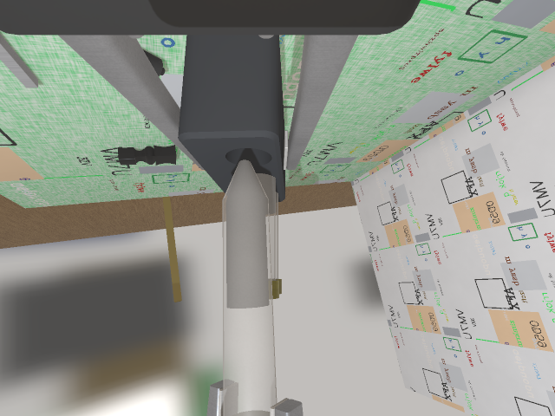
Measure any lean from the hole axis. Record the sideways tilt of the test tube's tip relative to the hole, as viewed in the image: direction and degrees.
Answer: Left, 3°

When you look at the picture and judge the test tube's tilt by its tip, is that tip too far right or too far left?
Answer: The tip is too far left.

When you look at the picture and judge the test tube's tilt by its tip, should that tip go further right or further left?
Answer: The tip should go further right.

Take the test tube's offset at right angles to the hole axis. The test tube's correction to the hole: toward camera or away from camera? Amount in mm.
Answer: Toward camera, 3 mm.

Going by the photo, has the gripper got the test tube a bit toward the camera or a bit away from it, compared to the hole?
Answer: A bit away from the camera, 3 mm.

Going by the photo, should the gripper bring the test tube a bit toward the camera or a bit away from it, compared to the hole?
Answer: A bit toward the camera, 3 mm.

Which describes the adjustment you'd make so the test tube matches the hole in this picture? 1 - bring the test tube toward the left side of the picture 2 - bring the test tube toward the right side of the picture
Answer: 2

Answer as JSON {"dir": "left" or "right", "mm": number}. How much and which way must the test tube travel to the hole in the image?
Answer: {"dir": "right", "mm": 2}

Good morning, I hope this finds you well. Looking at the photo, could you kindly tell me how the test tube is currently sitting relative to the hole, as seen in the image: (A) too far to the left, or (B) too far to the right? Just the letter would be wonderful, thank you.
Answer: A
